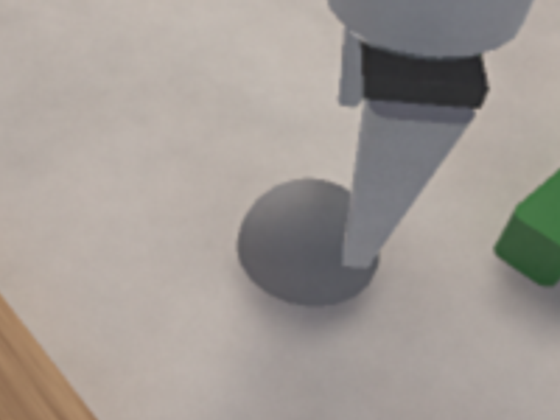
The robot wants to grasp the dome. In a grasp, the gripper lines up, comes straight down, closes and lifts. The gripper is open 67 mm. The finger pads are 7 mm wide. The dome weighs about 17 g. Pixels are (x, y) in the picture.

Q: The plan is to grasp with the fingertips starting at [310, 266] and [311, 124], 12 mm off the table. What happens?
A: A finger hits the dome on the way in.
